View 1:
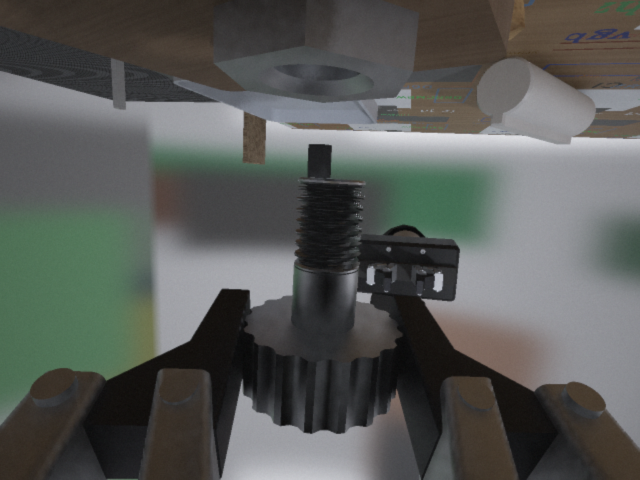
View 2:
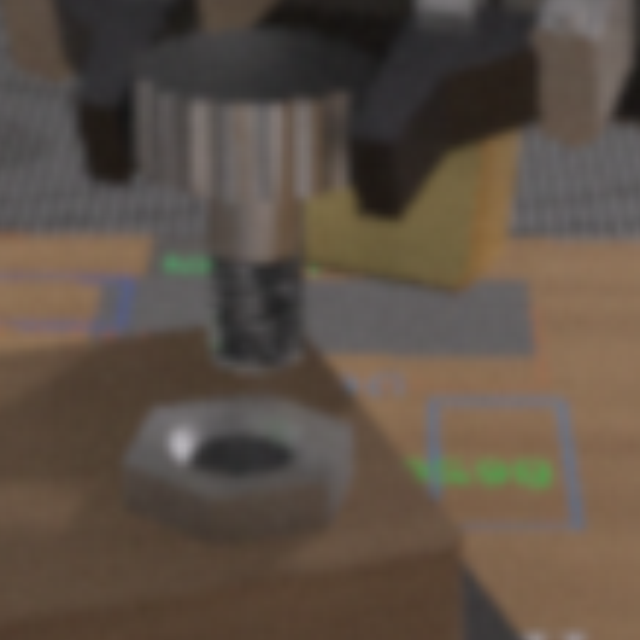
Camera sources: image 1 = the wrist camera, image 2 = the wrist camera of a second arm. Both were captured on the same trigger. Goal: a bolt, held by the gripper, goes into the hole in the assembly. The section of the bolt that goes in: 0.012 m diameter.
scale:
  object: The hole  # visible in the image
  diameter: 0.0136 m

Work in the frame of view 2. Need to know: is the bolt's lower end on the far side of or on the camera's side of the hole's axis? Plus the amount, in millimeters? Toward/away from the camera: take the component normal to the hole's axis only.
4.1 mm to the camera's side
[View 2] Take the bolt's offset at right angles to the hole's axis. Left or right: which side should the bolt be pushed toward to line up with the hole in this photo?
left
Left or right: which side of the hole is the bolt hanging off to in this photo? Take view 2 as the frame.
right
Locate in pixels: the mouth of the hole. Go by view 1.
[316, 82]
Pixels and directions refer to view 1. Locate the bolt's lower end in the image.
[332, 178]
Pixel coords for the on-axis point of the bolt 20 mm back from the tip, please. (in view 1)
[324, 290]
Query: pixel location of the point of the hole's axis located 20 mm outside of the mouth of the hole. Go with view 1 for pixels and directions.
[309, 212]
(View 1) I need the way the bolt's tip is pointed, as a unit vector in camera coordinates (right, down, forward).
[0.06, -0.98, -0.18]
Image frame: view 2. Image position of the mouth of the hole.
[239, 443]
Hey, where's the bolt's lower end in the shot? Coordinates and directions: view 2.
[257, 355]
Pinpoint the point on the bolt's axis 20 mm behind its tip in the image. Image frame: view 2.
[255, 204]
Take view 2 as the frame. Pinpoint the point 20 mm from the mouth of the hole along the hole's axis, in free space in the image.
[237, 300]
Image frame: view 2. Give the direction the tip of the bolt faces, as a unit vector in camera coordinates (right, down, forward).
[-0.03, 0.89, 0.46]
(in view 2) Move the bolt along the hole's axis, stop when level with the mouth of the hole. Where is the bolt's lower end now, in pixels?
[258, 458]
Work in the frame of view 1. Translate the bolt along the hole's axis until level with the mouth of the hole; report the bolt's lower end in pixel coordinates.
[338, 89]
